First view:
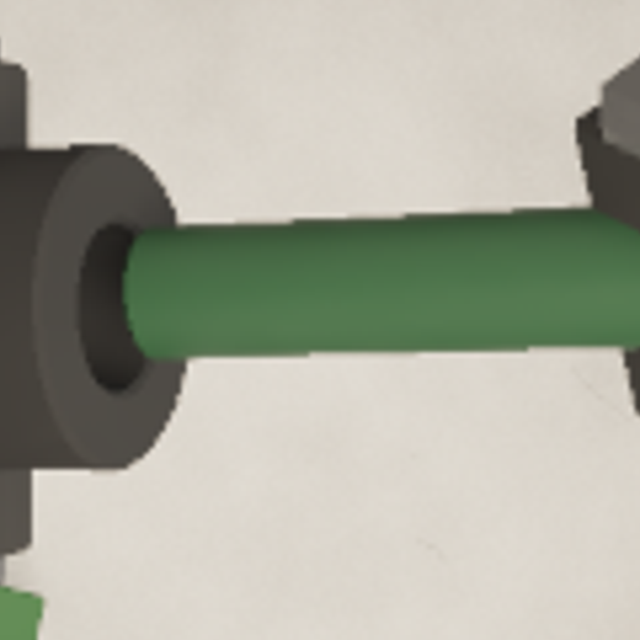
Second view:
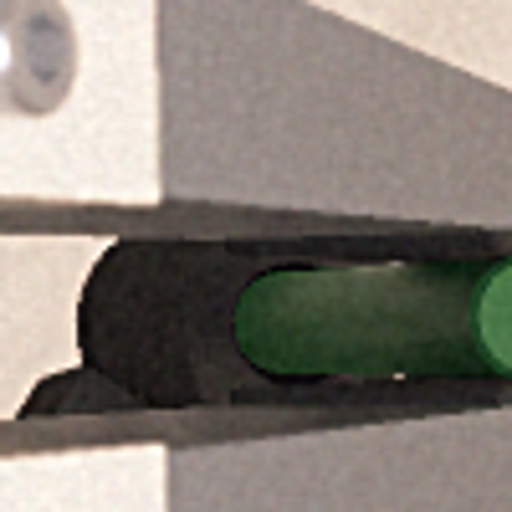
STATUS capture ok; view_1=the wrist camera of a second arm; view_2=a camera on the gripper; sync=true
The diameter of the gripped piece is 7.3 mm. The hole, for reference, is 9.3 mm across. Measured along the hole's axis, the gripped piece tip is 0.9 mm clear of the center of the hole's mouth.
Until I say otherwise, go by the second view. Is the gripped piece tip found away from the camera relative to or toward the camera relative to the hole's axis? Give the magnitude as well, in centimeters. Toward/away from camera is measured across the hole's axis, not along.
toward, 0.16 cm
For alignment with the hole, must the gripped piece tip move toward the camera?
no
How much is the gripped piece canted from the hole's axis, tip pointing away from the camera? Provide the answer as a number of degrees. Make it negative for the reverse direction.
2
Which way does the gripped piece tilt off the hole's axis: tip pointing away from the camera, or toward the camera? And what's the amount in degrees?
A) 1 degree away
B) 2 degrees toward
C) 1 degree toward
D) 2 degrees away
D
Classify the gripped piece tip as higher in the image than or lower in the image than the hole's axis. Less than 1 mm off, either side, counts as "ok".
ok
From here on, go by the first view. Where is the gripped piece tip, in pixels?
(147,293)
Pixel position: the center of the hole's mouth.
(121,307)
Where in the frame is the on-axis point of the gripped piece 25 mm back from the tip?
(586,277)
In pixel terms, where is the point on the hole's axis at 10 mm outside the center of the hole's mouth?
(287,306)
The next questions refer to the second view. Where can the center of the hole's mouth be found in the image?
(297,324)
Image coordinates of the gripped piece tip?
(281,322)
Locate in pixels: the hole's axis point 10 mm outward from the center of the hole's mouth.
(351,323)
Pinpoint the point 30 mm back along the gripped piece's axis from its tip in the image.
(441,319)
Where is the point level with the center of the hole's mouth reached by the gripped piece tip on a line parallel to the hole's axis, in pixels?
(276,322)
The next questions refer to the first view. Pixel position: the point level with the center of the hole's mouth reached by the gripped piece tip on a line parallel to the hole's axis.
(133,293)
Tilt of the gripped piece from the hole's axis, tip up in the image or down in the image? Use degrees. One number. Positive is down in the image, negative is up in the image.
1
